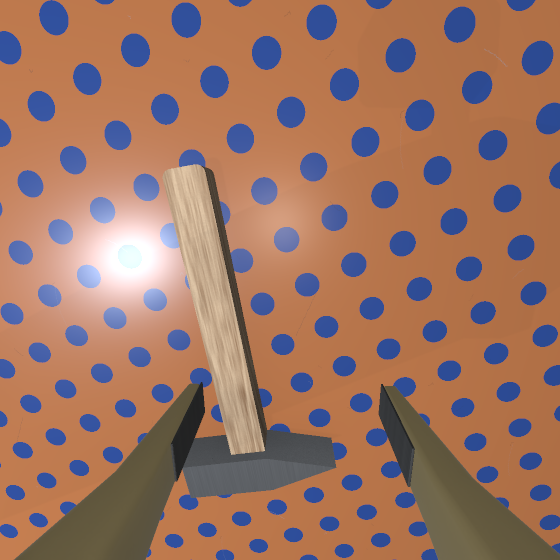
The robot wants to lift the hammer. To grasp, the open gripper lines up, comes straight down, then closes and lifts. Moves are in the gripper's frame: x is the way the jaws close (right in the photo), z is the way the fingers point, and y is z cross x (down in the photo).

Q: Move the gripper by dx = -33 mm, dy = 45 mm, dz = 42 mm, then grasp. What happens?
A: It's held firmly, and lifts cleanly.

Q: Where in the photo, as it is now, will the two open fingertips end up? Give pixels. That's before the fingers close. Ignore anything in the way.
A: [177, 415] and [304, 417]

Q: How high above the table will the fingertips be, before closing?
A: 13 mm

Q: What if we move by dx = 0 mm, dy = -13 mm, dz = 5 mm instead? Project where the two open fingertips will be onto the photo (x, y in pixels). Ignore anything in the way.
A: [204, 366] and [378, 368]

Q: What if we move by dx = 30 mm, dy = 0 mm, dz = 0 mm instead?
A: [265, 397] and [443, 400]

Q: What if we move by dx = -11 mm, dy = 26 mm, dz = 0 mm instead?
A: [186, 442] and [352, 445]

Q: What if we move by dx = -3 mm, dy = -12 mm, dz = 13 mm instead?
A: [203, 361] and [367, 362]

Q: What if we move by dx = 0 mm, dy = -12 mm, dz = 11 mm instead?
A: [208, 362] and [374, 363]

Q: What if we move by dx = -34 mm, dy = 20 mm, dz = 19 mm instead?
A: [154, 406] and [303, 408]
